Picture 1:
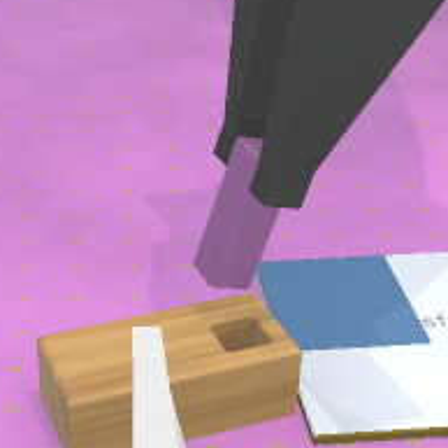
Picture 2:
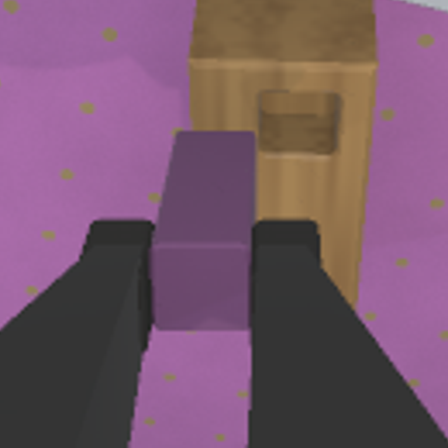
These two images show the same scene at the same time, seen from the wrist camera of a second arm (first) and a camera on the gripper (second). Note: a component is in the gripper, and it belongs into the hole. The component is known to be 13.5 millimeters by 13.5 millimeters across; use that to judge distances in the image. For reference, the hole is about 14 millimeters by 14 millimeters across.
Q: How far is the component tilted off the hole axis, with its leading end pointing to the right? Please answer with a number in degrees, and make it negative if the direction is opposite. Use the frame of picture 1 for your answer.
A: -16

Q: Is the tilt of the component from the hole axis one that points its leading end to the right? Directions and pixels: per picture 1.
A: no

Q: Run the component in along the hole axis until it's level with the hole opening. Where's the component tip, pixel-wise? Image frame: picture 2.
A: [220, 126]

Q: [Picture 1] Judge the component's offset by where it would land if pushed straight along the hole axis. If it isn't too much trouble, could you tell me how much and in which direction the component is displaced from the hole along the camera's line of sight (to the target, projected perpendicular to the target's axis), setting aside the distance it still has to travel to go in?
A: 11.9 mm away from the camera

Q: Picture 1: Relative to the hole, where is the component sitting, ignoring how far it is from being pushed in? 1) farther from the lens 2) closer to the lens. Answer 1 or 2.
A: 1

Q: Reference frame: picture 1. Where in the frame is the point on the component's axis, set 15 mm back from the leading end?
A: [237, 230]

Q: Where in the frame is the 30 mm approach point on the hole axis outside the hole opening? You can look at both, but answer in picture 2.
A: [296, 249]

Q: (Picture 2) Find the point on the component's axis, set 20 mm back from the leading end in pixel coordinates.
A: [209, 221]

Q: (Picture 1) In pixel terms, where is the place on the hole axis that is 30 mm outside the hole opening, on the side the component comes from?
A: [246, 240]

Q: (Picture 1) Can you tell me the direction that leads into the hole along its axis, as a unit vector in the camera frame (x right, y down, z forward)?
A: [0.01, 0.82, 0.58]

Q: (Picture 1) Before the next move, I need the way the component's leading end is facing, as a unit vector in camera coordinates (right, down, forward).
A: [-0.27, 0.83, 0.49]

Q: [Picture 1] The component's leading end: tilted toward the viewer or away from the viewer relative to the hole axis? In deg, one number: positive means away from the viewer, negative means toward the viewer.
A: -7

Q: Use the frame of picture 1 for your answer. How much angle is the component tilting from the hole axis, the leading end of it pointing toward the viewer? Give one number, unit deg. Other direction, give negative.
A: 7

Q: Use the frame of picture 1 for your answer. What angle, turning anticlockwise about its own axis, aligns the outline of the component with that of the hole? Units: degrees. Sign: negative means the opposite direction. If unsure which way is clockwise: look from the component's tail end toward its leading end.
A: -1

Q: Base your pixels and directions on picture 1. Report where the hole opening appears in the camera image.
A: [240, 332]

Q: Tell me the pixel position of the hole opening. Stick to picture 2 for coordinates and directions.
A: [298, 125]

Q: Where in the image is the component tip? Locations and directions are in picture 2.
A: [216, 166]

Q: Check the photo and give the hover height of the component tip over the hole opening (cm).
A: 1.05

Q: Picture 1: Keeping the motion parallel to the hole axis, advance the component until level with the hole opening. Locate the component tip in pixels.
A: [218, 307]

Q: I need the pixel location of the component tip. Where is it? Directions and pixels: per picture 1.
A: [220, 276]

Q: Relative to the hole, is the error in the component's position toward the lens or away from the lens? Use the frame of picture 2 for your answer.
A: Away from the lens
